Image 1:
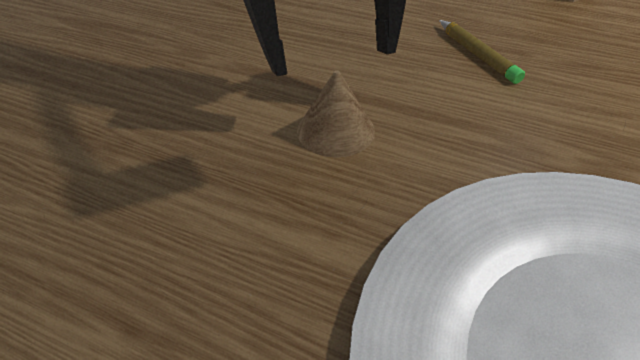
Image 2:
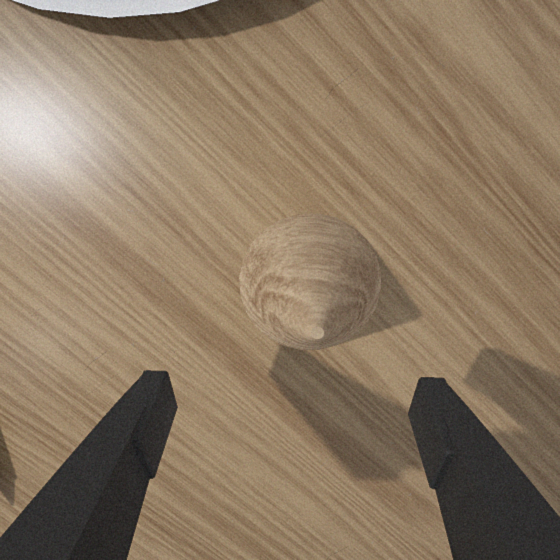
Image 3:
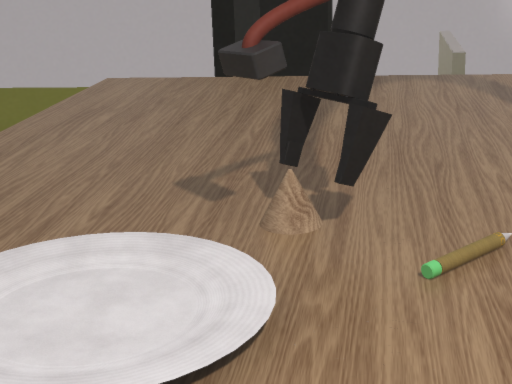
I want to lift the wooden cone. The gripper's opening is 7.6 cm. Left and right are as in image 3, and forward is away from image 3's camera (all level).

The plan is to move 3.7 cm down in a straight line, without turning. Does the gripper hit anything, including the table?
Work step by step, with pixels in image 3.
Path of the gripper's tip: (314, 174) to (315, 211)
Height above the table: 4.5 cm to 0.9 cm
Nothing is in the way.
Answer: No
